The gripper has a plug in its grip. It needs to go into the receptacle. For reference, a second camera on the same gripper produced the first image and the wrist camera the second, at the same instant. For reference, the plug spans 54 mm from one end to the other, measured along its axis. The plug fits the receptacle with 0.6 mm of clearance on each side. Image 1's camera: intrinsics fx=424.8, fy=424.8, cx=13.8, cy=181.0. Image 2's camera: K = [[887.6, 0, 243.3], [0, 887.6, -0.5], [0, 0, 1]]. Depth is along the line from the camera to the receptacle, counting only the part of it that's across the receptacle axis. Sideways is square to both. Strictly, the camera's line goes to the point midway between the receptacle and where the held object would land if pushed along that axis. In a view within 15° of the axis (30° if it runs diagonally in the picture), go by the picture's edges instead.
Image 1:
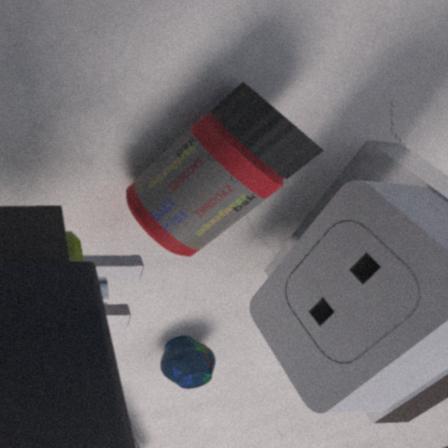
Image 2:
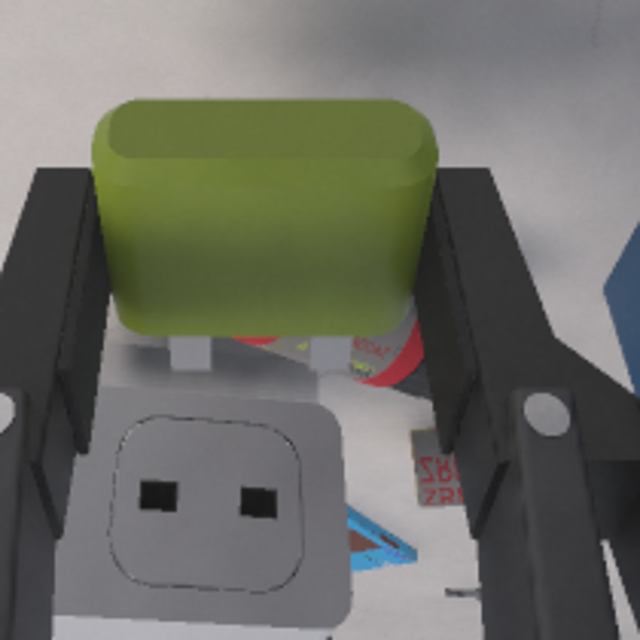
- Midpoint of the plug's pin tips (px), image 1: (134, 293)
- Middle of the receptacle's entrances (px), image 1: (341, 291)
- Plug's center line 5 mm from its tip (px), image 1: (117, 293)
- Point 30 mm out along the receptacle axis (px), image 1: (259, 288)
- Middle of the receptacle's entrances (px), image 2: (209, 499)
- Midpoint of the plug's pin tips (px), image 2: (259, 360)
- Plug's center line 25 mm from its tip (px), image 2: (261, 267)
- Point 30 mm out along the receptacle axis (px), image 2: (232, 448)
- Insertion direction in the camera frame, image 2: [-0.18, 0.71, 0.68]
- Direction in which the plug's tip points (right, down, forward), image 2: [0.00, 0.79, 0.61]
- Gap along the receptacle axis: 70.9 mm
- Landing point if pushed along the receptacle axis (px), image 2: (197, 503)
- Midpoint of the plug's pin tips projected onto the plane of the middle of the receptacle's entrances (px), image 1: (339, 298)
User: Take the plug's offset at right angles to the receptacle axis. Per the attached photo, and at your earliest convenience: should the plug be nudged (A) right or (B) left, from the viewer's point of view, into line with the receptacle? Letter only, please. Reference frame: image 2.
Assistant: A
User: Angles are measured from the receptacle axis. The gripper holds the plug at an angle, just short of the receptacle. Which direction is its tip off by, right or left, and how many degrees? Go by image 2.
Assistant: Right, 12 degrees
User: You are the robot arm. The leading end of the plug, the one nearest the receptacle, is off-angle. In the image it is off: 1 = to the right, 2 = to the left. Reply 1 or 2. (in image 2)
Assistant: 1
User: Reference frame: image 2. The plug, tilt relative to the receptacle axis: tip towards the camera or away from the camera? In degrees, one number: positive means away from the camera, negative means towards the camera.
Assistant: -1
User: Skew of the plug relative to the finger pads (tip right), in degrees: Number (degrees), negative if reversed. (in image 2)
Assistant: 0
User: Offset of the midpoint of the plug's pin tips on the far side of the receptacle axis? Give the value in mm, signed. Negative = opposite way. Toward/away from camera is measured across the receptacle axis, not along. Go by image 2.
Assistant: -2.0
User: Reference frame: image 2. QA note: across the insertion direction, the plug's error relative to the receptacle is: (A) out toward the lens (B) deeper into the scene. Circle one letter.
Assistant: A
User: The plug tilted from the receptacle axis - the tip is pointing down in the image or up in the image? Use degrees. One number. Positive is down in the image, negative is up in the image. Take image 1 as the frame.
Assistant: -2
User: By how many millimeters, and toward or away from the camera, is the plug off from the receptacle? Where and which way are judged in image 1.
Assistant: 1.3 mm away from the camera.
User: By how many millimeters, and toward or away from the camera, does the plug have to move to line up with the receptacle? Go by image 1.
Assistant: 1.3 mm toward the camera.
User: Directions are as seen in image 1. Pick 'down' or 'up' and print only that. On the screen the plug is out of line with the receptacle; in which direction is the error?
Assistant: down
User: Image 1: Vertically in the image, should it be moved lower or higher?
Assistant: Higher
